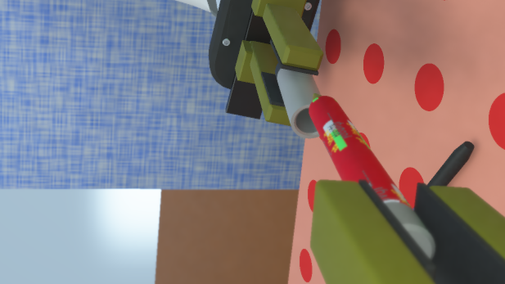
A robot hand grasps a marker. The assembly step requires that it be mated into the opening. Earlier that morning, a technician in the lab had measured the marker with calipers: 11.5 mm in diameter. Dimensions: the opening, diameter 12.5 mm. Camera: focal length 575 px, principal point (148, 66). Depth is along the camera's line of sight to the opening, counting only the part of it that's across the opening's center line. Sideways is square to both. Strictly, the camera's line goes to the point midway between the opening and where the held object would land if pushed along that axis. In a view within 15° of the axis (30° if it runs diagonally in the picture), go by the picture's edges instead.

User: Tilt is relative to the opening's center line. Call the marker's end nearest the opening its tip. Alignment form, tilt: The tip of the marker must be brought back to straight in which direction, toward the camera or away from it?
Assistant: The tip must be brought back 11.4° toward the camera.

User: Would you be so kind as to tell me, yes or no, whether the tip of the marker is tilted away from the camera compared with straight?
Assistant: Yes

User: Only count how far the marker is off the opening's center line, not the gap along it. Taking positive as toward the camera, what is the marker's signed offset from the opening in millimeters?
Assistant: +12.5 mm

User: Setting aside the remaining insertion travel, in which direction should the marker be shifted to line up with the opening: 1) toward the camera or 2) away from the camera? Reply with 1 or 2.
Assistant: 2
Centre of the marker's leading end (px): (314, 94)
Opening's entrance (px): (310, 121)
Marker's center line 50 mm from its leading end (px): (338, 134)
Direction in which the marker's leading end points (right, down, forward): [0.12, -0.22, 0.97]
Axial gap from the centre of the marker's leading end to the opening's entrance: 1.2 mm
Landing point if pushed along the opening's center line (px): (314, 93)
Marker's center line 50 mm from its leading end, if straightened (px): (342, 160)
